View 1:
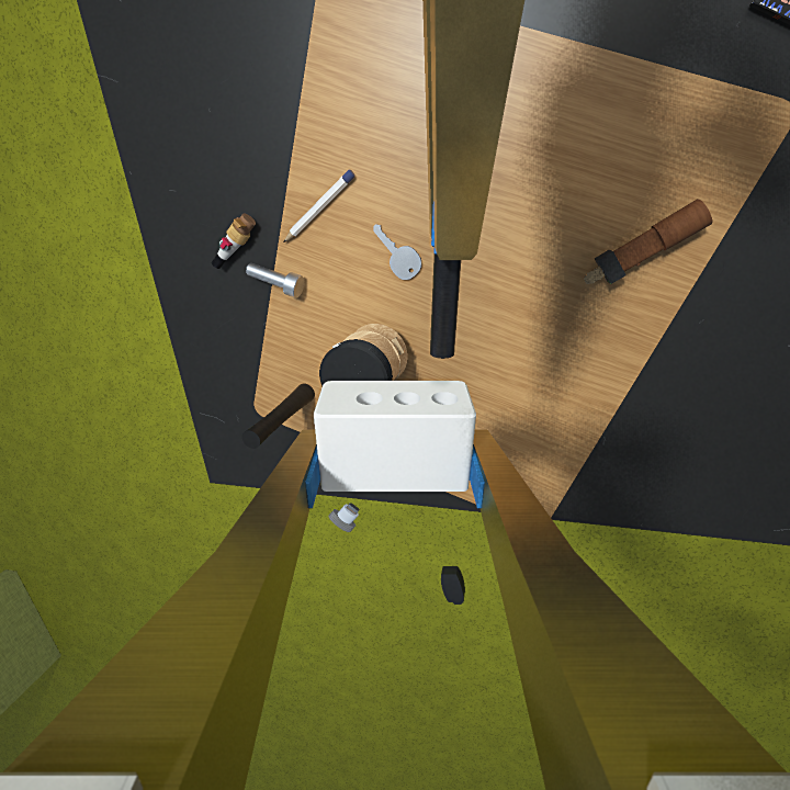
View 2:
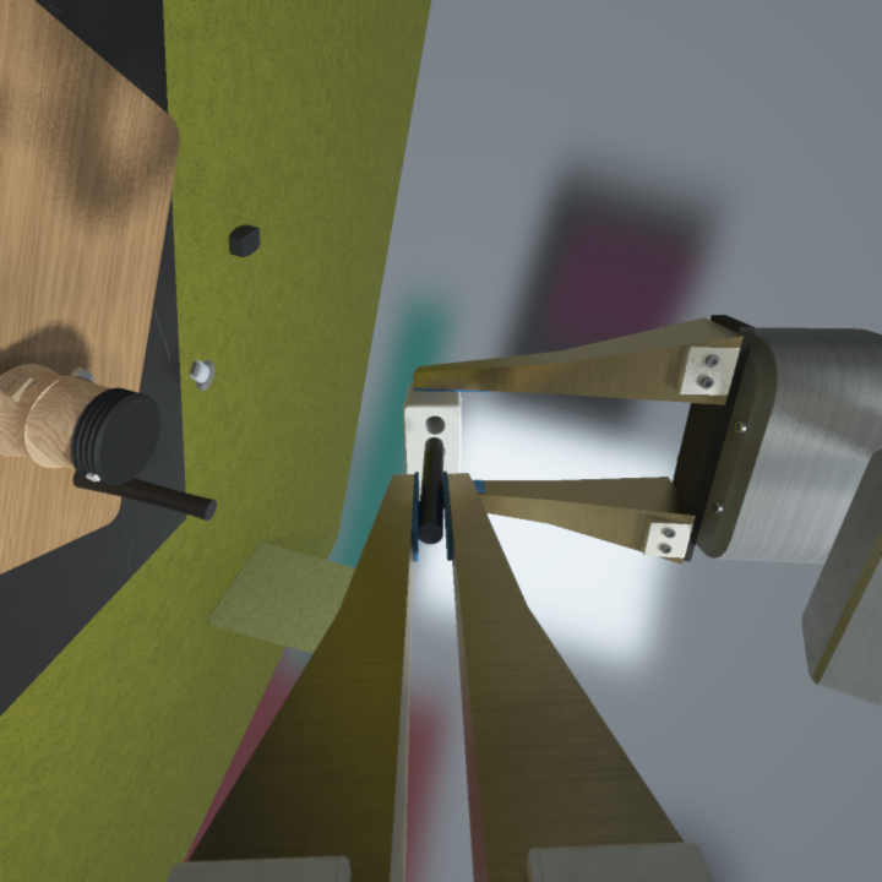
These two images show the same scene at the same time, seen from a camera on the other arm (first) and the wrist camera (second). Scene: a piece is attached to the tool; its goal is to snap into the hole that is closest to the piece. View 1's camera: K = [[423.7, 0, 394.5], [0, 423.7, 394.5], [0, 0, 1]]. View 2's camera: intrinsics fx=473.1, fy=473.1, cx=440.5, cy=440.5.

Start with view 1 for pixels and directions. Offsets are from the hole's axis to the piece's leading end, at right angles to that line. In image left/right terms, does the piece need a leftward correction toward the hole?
No
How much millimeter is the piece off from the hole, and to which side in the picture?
1.5 mm to the left
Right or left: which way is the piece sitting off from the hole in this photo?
left
